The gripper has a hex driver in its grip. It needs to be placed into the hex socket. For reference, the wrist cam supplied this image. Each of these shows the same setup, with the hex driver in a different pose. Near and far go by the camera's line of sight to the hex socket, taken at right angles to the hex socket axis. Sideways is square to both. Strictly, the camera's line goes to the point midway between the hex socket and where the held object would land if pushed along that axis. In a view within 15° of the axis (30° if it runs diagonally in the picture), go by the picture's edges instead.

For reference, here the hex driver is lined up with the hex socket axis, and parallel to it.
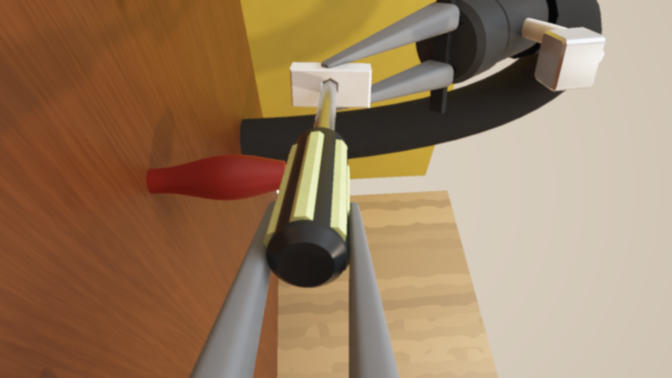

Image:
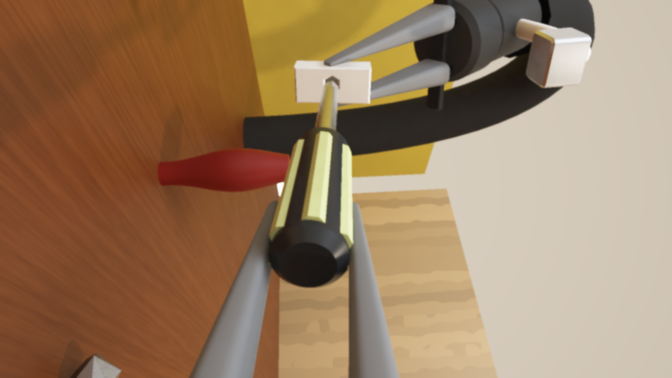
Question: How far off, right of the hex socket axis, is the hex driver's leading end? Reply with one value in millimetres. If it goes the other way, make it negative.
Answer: 0
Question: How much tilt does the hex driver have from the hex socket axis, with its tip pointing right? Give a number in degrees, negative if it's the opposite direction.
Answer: 0
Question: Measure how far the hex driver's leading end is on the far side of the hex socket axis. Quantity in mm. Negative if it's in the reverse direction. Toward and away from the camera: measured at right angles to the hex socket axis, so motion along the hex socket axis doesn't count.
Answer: -2
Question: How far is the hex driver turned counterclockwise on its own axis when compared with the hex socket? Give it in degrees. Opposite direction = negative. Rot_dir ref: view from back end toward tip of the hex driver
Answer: -14
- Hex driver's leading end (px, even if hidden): (330, 88)
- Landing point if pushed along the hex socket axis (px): (331, 80)
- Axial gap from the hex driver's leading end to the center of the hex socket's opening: 16 mm

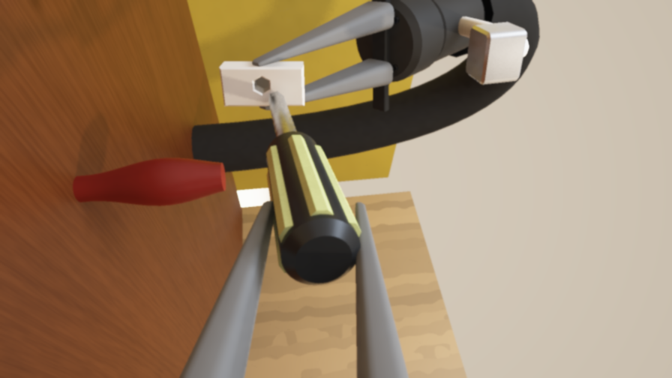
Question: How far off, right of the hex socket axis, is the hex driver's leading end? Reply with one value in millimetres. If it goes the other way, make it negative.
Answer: 9
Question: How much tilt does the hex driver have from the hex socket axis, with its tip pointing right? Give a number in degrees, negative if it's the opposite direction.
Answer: -7
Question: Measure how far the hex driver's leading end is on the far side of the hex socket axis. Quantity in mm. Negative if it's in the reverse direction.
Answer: 4
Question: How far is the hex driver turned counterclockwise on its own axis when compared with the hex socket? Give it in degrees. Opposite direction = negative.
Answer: -11
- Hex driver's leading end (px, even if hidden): (276, 98)
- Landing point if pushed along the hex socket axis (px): (276, 97)
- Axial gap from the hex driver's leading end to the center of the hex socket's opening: 2 mm

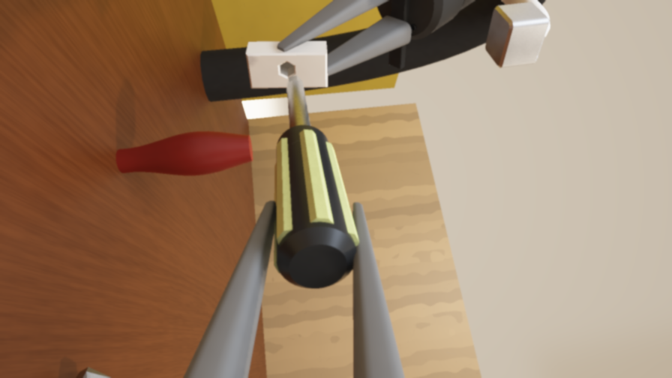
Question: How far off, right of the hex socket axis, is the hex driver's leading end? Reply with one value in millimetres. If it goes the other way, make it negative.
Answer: 5
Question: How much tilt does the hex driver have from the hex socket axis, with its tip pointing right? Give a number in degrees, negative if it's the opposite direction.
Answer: -3
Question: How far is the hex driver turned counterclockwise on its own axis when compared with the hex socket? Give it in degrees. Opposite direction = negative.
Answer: -17
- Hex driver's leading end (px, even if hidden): (294, 82)
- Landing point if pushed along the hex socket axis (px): (295, 70)
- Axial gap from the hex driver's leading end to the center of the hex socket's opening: 14 mm

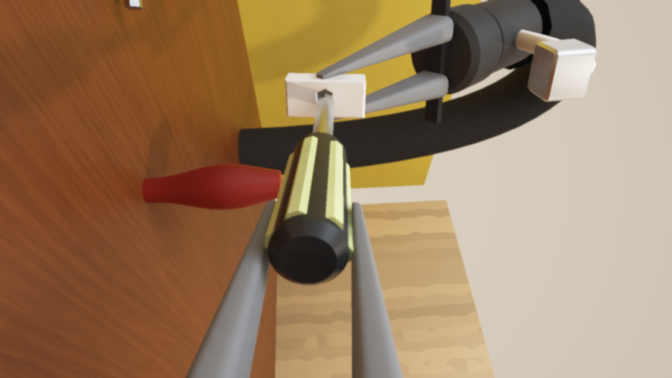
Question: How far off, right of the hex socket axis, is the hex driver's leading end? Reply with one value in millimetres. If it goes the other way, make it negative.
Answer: 2
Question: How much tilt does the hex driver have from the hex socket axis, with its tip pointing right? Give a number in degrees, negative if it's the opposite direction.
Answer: 0
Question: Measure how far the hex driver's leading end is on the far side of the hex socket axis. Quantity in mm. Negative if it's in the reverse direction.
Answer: 1
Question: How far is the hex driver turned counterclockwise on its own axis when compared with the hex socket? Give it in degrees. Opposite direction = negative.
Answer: 11
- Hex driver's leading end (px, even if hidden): (326, 100)
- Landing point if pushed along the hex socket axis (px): (326, 99)
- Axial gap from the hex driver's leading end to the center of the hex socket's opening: 2 mm
